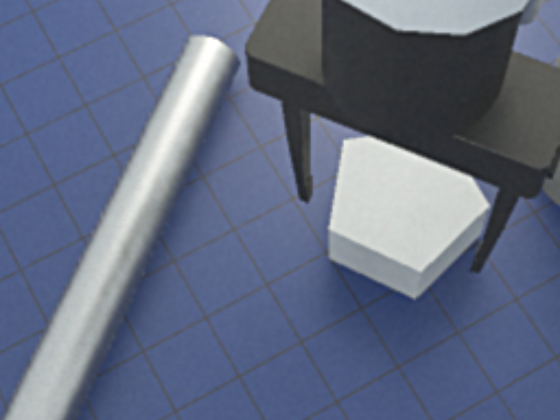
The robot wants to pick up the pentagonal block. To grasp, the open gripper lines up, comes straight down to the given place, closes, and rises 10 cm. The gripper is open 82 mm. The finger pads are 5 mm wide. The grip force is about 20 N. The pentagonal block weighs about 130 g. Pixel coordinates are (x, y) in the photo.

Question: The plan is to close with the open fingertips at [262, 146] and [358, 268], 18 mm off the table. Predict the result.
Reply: A finger catches its edge, and pushes it aside.
